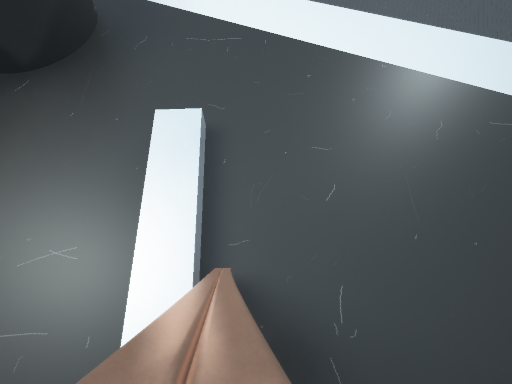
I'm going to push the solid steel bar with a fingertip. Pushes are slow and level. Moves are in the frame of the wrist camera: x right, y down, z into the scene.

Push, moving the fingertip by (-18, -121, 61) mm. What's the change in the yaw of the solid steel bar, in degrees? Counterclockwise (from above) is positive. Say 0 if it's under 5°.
0

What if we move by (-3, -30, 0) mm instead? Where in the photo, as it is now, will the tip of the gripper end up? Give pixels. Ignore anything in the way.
(217, 217)

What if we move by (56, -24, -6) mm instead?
(334, 231)

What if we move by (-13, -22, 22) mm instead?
(205, 229)
